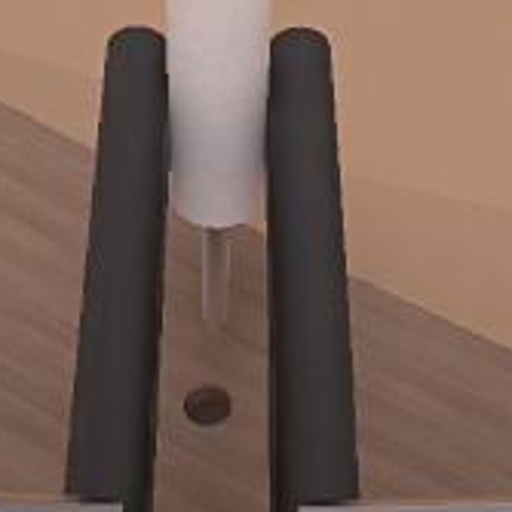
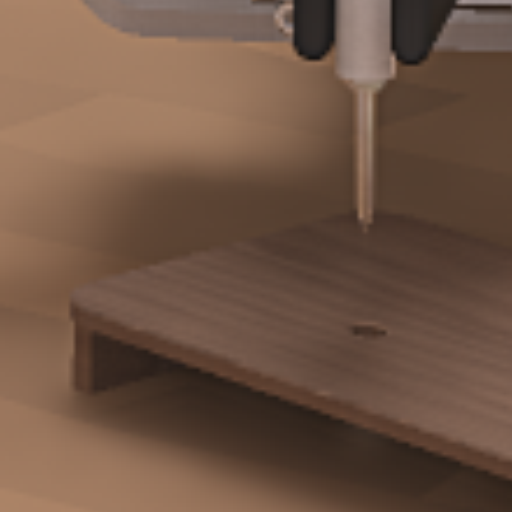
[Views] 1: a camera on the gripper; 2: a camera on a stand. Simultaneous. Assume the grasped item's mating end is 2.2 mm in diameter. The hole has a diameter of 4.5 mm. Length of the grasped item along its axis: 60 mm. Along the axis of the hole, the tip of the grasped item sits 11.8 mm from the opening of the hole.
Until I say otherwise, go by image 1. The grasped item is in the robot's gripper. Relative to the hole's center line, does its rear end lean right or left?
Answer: right

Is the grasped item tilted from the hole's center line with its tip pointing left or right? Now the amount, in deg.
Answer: left, 2°

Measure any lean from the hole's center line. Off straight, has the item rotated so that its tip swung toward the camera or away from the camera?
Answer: Away from the camera

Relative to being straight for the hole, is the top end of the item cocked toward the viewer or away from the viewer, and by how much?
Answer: Toward the viewer, 2°

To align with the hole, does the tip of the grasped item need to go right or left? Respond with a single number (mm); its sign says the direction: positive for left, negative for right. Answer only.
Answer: 1.0

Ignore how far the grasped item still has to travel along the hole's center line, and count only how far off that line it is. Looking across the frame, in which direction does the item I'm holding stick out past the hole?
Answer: To the right.

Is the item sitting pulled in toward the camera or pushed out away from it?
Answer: Pulled in toward the camera, 0.8 mm.

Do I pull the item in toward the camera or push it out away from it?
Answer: Push it out away from the camera, 0.8 mm.
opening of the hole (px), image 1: (207, 404)
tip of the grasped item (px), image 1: (214, 336)
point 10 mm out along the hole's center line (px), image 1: (203, 341)
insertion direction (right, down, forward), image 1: [0.08, 0.80, 0.59]
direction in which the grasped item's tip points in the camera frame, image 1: [0.04, 0.79, 0.61]
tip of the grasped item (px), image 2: (364, 231)
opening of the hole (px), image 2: (368, 329)
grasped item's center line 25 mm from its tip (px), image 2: (365, 24)
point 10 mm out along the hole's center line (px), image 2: (372, 248)
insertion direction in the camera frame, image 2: [-0.03, 0.98, 0.17]
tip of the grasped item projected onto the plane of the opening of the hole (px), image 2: (360, 327)
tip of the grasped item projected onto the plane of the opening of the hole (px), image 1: (218, 410)

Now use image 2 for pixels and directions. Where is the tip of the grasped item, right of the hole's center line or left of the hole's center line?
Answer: left

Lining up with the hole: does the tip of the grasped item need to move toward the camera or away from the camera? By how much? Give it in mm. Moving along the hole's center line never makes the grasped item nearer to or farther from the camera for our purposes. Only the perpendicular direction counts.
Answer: toward, 0.9 mm
